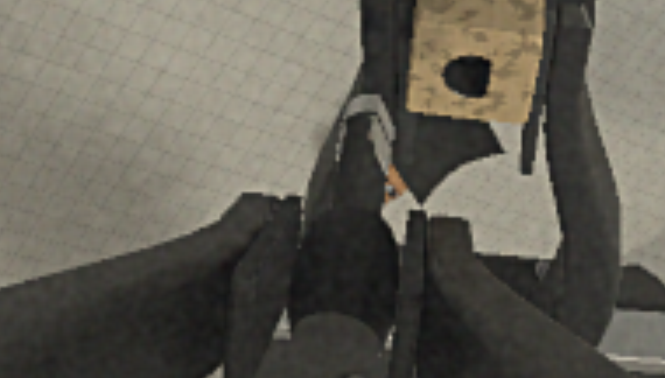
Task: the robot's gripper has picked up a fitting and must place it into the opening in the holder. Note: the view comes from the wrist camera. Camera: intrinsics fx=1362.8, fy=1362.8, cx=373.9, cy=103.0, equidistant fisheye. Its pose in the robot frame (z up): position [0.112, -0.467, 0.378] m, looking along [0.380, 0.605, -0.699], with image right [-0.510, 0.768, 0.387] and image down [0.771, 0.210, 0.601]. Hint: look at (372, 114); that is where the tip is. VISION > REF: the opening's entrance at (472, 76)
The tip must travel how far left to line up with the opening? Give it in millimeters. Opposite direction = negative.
-11.0
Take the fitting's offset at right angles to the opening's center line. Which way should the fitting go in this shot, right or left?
It should go right.
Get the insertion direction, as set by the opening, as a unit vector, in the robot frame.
[-0.35, 0.35, -0.87]
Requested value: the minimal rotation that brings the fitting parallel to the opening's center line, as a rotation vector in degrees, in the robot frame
[-2, 4, 2]
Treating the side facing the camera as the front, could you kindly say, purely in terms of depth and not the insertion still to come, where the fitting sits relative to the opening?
Behind it
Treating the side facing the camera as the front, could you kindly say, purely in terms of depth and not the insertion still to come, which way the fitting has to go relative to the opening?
Toward the front
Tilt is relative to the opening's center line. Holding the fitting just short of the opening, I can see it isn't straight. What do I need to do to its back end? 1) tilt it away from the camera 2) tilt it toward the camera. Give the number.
1
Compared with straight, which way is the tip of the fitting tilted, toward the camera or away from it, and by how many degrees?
Away from the camera, 5°
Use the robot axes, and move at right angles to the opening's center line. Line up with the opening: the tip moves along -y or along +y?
+y
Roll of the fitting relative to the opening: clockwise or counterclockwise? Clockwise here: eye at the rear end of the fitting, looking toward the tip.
counterclockwise
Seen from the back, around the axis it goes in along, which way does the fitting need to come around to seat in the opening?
Clockwise
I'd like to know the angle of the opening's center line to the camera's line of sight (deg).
45°
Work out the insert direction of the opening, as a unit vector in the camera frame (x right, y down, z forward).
[0.11, -0.72, 0.69]
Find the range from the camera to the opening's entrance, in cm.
15.8 cm
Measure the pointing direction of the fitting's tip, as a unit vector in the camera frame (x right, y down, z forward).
[0.10, -0.65, 0.75]
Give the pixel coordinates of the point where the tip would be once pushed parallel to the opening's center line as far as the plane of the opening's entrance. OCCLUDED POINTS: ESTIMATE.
(375, 95)
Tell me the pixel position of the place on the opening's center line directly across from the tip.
(470, 95)
